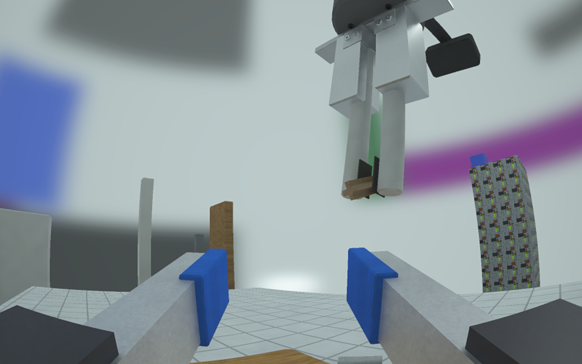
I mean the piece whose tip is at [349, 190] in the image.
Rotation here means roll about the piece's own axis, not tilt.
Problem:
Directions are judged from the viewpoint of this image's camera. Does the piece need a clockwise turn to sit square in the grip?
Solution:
Yes

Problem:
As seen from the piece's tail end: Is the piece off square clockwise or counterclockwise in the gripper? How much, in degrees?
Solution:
13 degrees clockwise

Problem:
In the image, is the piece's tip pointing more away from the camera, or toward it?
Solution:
Toward

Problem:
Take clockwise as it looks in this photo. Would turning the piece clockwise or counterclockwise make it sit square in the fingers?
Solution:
Clockwise
